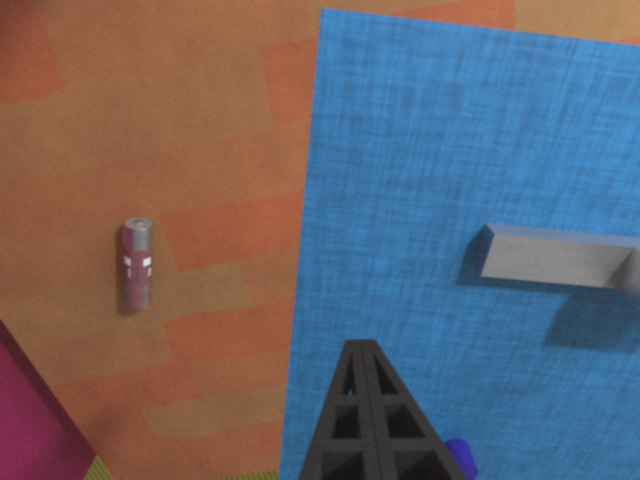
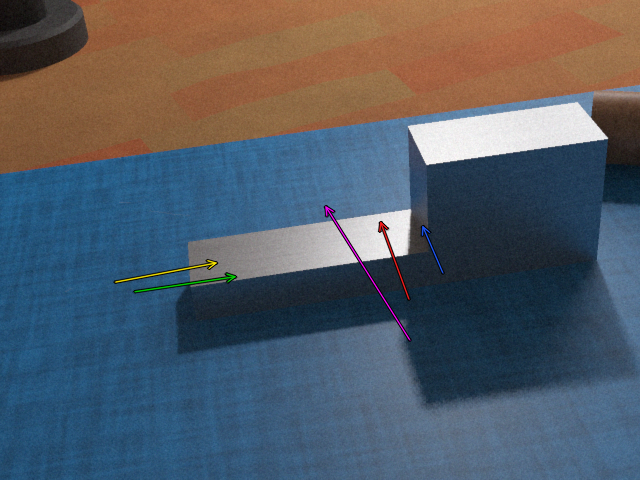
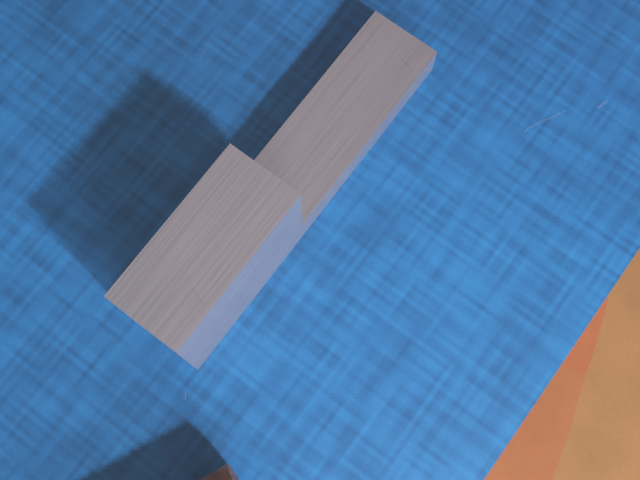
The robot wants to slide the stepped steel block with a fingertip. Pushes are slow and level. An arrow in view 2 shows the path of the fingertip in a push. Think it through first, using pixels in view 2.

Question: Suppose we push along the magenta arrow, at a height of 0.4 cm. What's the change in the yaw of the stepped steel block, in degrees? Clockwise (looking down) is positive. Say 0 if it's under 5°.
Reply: Center of mass: [446, 214]
Path: [409, 340] to [325, 206]
Looking along the push, its line passes 3.6 cm left of the center of mass.
Pushing on the left turns it clockwise.
Answer: 46
